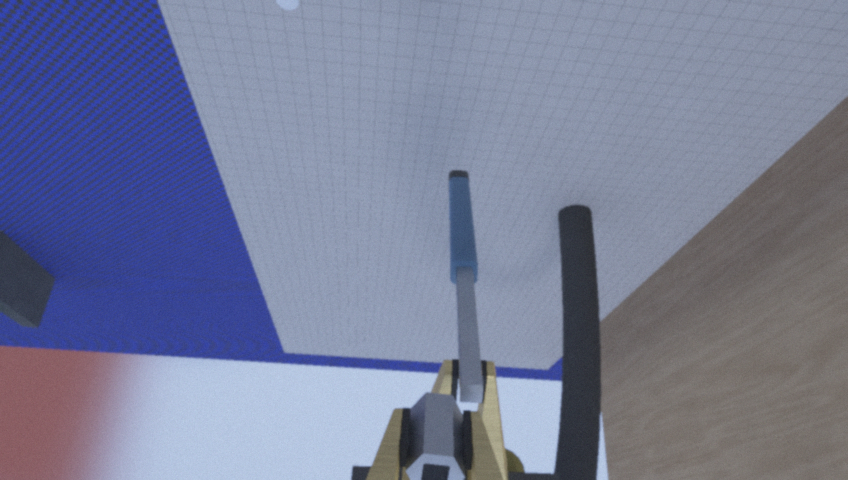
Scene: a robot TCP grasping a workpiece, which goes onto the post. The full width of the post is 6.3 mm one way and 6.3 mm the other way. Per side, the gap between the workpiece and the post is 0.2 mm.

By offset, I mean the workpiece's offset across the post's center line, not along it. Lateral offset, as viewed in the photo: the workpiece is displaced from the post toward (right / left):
Left
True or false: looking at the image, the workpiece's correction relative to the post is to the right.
True
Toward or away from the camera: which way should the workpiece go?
Toward the camera
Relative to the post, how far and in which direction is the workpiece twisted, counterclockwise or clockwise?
It's twisted 5° clockwise.
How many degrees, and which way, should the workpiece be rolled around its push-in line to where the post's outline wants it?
5° counterclockwise.
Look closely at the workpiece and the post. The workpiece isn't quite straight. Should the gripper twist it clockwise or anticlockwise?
anticlockwise
